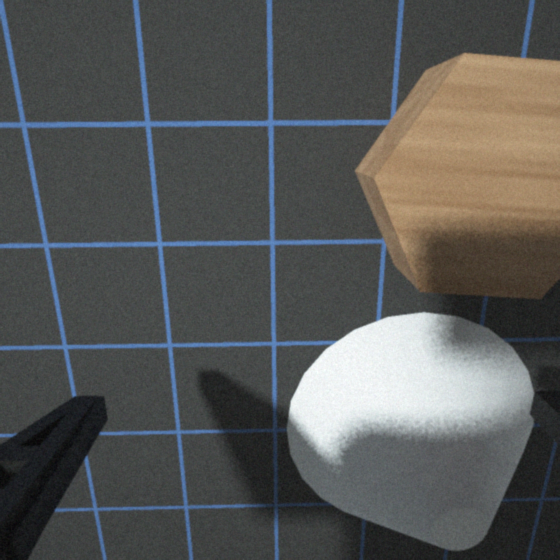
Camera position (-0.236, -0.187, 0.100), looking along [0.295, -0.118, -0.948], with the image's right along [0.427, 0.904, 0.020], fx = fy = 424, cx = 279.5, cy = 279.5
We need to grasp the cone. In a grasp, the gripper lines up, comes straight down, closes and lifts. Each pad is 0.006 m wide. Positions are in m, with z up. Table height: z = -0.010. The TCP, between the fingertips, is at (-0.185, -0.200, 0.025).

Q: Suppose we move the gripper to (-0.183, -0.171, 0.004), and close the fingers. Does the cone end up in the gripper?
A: No.
